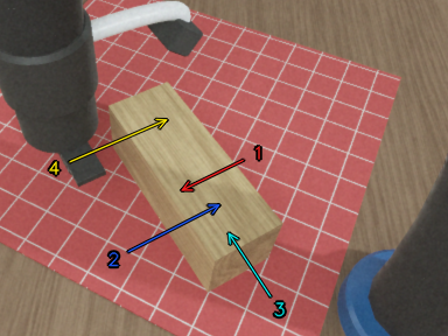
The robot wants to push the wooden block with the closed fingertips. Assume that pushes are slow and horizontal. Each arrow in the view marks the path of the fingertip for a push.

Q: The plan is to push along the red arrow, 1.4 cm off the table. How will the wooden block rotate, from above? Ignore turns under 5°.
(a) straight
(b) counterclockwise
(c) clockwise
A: a
